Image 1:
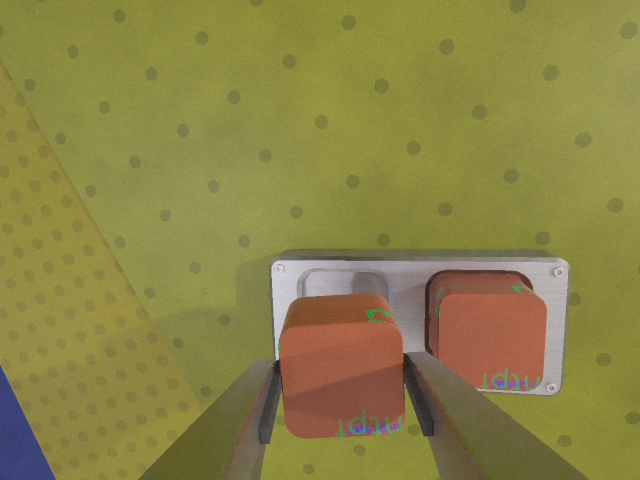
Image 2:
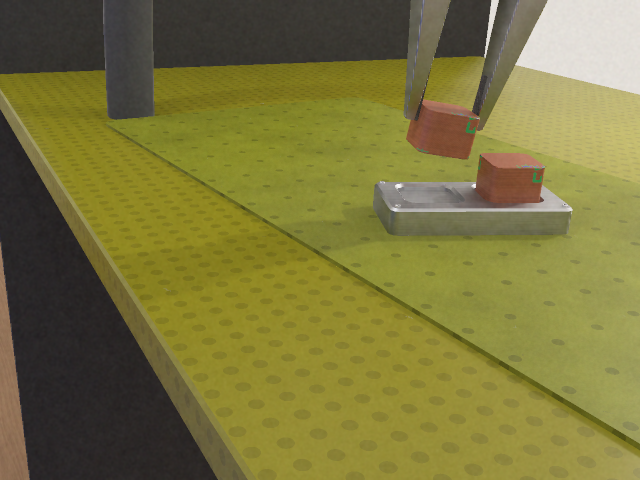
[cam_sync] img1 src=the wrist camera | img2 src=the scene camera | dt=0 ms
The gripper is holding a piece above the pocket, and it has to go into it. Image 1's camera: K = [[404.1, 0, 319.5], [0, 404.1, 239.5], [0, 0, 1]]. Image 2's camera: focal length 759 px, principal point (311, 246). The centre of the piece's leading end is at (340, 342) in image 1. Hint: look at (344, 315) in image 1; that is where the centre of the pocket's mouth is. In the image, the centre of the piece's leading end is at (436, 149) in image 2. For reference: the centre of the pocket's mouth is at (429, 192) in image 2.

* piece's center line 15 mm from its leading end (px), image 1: (341, 361)
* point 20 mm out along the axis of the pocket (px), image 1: (338, 332)
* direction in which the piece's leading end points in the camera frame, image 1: [0.02, -0.17, 0.99]
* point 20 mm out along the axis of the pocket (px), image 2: (432, 165)
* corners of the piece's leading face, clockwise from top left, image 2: (403, 137), (453, 145), (471, 160), (418, 152)
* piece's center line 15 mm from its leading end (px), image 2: (442, 127)
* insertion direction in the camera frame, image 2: [-0.04, 0.92, 0.38]
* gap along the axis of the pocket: 31.2 mm
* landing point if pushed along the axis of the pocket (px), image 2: (431, 192)
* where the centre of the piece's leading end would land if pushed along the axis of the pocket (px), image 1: (348, 314)
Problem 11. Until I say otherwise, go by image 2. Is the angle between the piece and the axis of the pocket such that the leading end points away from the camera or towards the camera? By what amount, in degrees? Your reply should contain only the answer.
2 degrees towards
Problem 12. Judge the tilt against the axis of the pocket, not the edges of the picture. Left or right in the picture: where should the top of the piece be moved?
Left
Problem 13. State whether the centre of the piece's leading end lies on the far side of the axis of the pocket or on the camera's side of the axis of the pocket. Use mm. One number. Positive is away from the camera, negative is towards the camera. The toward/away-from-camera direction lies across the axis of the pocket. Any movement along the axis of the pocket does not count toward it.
1.2
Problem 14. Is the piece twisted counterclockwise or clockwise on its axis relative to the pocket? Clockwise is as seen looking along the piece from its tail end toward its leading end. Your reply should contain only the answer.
counterclockwise
